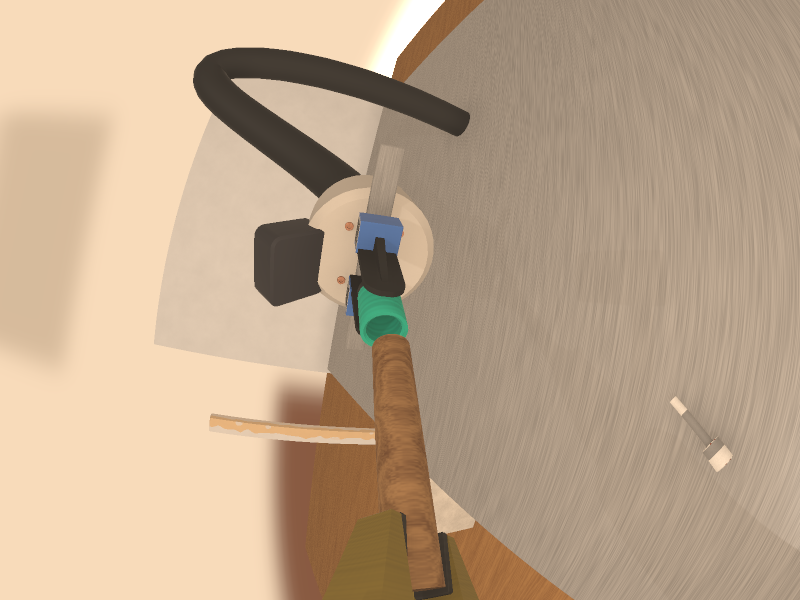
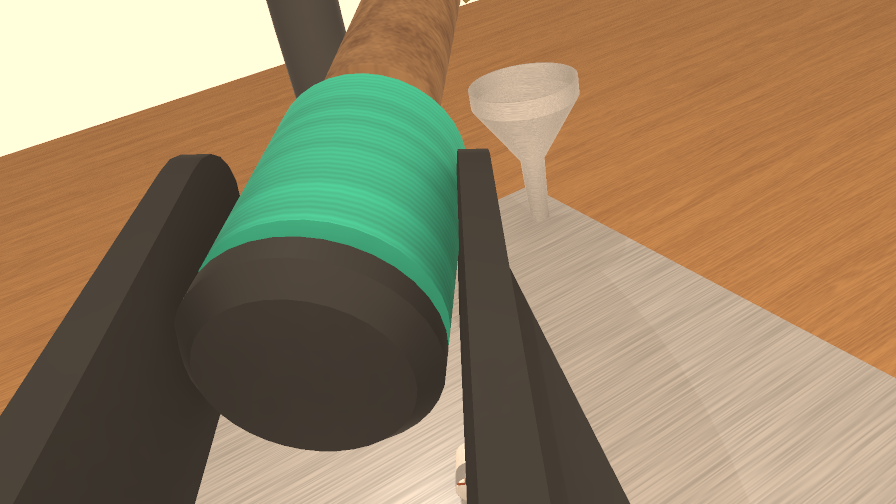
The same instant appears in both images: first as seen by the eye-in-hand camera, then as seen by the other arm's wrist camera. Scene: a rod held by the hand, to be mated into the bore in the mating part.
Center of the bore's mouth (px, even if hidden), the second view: x=372, y=163
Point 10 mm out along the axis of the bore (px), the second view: x=386, y=116
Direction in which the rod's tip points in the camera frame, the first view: [-0.08, -0.59, 0.80]
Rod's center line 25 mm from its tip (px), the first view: x=395, y=402
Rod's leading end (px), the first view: x=391, y=347
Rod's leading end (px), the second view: x=375, y=121
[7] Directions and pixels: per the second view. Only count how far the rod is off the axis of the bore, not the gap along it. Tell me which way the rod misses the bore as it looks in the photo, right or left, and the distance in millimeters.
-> Left, 1.0 millimeters
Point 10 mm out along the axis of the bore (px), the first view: x=387, y=348
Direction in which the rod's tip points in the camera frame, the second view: [-0.08, 0.67, -0.74]
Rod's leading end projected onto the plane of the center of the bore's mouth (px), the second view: x=358, y=172
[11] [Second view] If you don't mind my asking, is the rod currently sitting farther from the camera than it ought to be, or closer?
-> farther
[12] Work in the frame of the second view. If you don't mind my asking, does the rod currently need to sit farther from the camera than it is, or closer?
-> closer
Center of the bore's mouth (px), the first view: x=384, y=331
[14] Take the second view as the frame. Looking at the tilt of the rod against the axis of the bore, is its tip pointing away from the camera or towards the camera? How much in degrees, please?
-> 3° away
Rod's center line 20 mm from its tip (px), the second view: x=399, y=43
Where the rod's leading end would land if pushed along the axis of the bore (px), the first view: x=387, y=328
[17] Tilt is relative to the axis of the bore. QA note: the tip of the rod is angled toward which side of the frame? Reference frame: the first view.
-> Right
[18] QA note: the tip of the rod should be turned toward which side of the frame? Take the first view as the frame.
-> Left
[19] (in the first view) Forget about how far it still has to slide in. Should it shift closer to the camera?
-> No
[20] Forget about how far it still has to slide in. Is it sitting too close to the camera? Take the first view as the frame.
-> Yes
